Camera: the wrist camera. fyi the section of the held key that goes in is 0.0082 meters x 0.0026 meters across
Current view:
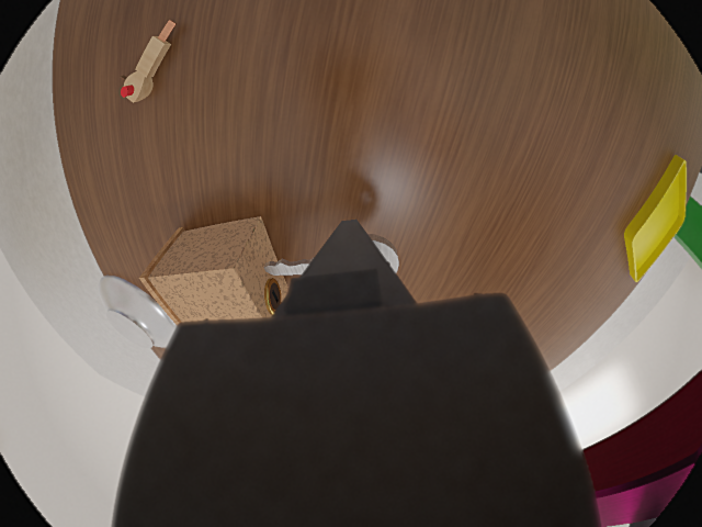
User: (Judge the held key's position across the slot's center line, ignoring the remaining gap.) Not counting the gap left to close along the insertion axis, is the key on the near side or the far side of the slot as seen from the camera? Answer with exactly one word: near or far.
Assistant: near
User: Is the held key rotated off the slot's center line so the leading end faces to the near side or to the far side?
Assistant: far side
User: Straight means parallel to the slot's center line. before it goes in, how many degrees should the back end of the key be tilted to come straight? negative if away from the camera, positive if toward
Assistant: -3°
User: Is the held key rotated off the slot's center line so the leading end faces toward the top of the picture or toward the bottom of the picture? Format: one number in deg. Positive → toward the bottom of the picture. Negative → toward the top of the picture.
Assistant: -3
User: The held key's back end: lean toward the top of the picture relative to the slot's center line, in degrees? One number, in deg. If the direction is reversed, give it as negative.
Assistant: -3
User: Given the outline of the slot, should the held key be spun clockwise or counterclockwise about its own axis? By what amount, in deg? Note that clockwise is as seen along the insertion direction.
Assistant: Unclear from this view: probably between 12° clockwise and 17° counterclockwise. A closer look or another angle would help.
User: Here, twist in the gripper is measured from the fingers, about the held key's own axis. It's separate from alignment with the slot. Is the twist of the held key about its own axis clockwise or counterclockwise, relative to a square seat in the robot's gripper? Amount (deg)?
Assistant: Hard to tell from this view: probably between 12° clockwise and 16° counterclockwise. I'd look again from closer, or from another side.
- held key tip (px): (265, 267)
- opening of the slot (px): (275, 296)
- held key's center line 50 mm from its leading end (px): (379, 261)
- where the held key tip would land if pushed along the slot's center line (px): (257, 268)
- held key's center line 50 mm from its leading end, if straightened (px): (379, 256)
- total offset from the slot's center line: 23.0 mm
